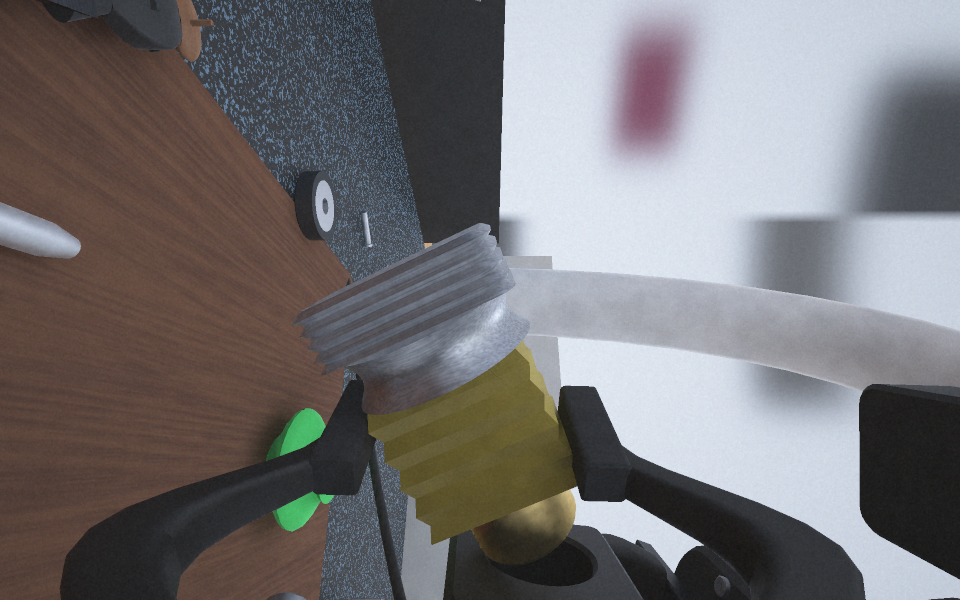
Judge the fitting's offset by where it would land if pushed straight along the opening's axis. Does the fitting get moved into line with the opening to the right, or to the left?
right

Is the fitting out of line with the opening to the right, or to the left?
left

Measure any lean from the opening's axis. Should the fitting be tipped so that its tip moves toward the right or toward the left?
Its tip should move toward the left.

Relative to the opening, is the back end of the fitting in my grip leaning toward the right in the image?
No

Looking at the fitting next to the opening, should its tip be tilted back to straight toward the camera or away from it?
Its tip should be tilted back toward the camera.

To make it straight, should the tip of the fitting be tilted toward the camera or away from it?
The tip should be tilted 20.7° toward the camera.

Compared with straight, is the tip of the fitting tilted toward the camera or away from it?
The tip is tilted 20.7° away from the camera.
